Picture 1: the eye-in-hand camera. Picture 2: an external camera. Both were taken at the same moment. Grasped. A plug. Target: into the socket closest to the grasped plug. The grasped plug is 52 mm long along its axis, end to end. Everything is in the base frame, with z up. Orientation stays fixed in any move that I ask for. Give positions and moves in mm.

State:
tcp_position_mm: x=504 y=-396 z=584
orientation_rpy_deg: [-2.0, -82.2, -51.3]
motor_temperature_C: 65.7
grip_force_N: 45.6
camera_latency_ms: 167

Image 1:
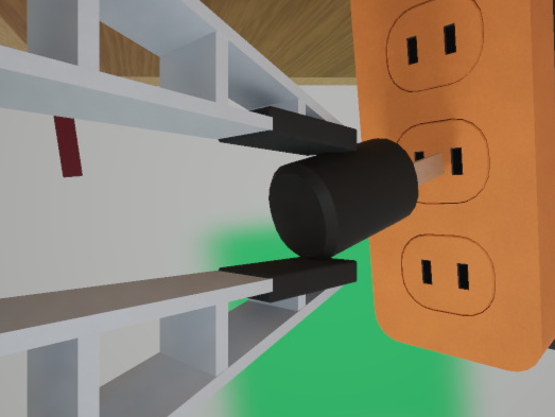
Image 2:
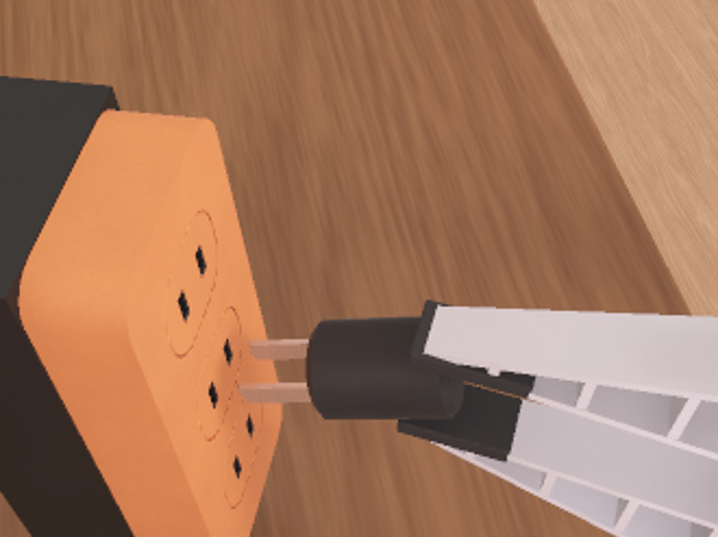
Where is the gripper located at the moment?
x=504 y=-396 z=584

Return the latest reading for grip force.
45.6 N
